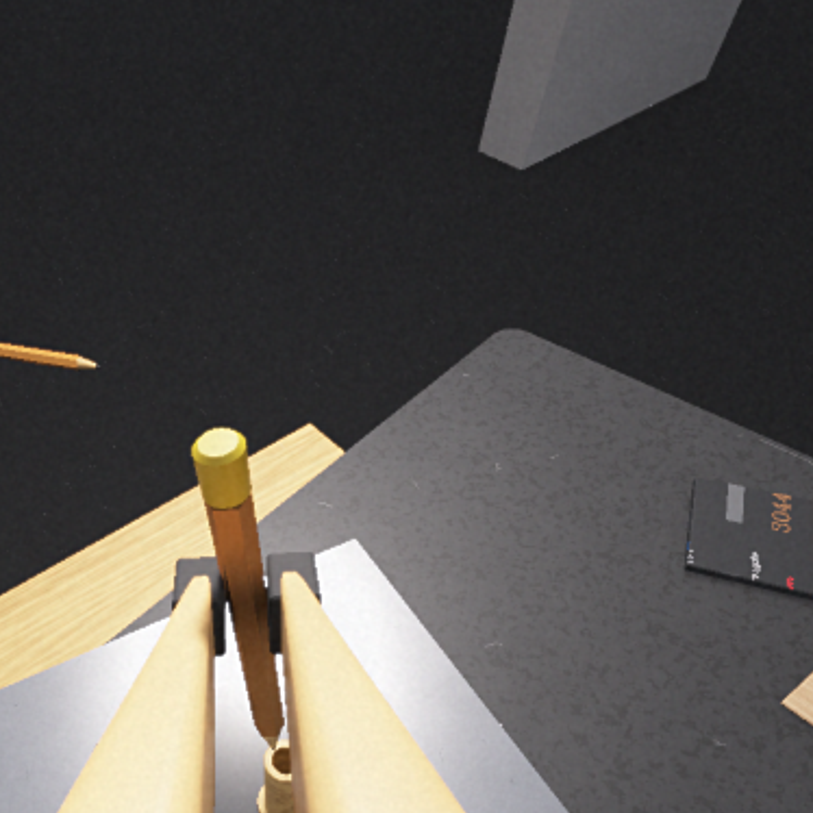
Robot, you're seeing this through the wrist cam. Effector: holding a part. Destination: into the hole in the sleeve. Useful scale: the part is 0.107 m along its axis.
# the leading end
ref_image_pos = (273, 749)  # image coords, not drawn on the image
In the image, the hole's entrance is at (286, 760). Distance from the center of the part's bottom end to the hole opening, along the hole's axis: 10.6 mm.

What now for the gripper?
Tilt the part's rear end 6° right and 3° to the near side, pivoting on its leading end. Move the part 3.8 mm right and 1.2 mm to the far side. Then guide it straight in.
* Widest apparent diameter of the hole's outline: 31 px
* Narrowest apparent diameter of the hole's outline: 28 px
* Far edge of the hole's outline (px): (287, 746)
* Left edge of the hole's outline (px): (271, 759)
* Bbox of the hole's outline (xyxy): [271, 746, 301, 774]
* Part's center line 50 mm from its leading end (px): (255, 650)
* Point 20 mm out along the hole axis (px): (288, 732)
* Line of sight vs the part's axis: 26°
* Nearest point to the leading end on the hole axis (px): (287, 746)
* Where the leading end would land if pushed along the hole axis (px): (273, 763)
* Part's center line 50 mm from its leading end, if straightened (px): (277, 660)
